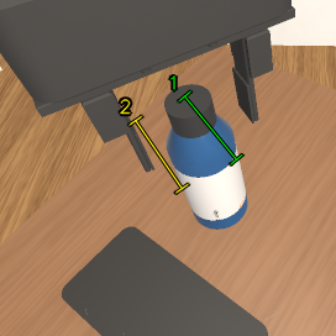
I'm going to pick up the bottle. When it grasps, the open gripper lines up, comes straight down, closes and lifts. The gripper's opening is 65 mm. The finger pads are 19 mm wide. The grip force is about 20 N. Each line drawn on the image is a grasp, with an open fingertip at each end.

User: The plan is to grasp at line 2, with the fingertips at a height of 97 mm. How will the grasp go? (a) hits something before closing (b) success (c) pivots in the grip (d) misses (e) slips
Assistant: d
